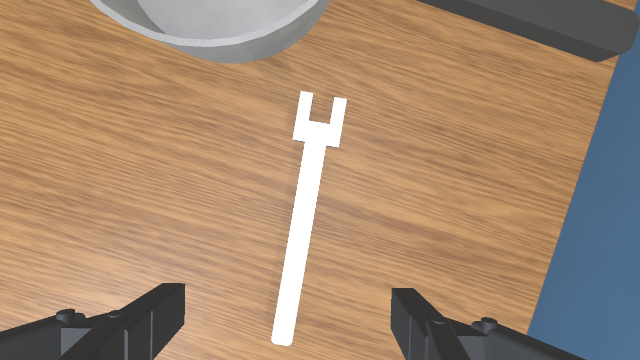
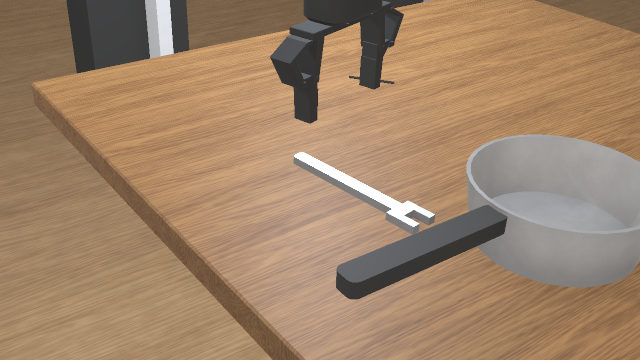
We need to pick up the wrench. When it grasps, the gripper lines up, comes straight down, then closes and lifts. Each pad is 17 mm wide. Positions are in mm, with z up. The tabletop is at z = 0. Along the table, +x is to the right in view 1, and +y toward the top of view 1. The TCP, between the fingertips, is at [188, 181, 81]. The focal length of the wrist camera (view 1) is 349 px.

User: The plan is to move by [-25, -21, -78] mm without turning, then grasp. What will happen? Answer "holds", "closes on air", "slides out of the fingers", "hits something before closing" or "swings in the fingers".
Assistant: holds

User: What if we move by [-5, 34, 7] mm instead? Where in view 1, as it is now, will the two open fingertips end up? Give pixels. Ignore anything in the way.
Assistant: [165, 223] and [382, 228]

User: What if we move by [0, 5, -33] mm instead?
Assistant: [209, 268] and [376, 272]

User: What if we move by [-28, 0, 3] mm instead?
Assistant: [110, 306] and [321, 311]
